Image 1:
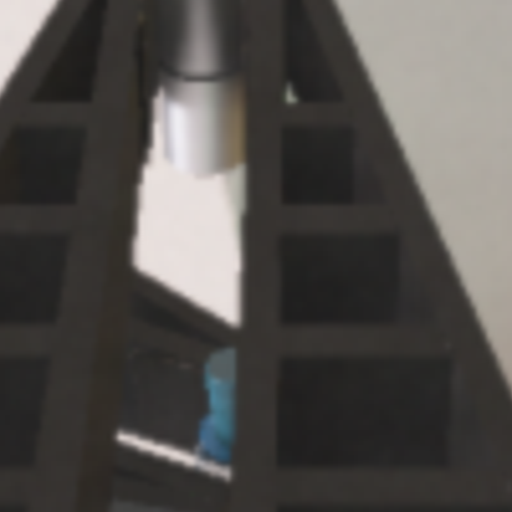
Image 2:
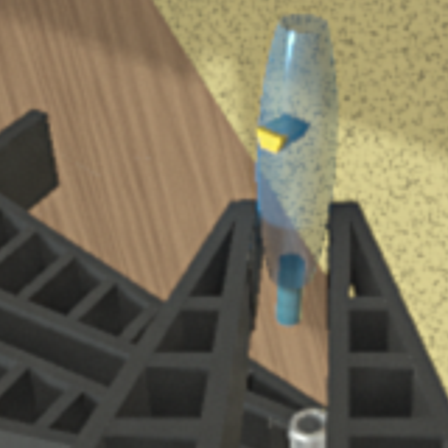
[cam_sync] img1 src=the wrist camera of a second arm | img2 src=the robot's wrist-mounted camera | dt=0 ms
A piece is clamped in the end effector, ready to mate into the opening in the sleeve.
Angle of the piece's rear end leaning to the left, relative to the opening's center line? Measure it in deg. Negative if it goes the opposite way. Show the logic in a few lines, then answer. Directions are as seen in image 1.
Leading end at x=228, y=365
10 mm back along its center line: x=239, y=438
If it were straight, that would be at x=232, y=447
The difference has a component of 7.5 px to the right
At about 10.47 px/mm, that's 7.5 / 10.47 = 0.7 mm
Its rear end leans asin(0.7 / 10) = 4° that way, so its leading end points to the left
So: -4
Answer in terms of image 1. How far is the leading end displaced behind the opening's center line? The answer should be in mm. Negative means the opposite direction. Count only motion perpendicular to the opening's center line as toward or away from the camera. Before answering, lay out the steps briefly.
Image 1: leading end at x=228, y=365, opening at x=207, y=153
Image 2: leading end at x=288, y=318, opening at x=311, y=423
Let g be the gap along the axis, d the offset away from image 1's camera, and s the offset to the right in image 1
s ≈ 1.2 mm
In image 1 it looks 19.6 mm out along the axis: 0.82 g - 0.57 d = 19.6
In image 2 it looks -1.8 mm across the axis (right is positive): 0.81 d + 0.59 s = -1.8
Solving: g = 21.8 mm, d = -3.1 mm
So: -3.1
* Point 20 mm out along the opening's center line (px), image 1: x=214, y=329
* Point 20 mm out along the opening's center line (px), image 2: x=301, y=335
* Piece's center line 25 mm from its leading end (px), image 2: x=295, y=193
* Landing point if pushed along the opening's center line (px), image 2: x=299, y=413
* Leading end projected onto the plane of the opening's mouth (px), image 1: x=221, y=172
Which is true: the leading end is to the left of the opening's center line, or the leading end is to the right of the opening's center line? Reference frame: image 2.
Left
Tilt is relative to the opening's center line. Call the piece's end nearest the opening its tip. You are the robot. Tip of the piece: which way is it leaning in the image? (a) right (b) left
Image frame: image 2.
b
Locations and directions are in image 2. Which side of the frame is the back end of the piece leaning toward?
Right
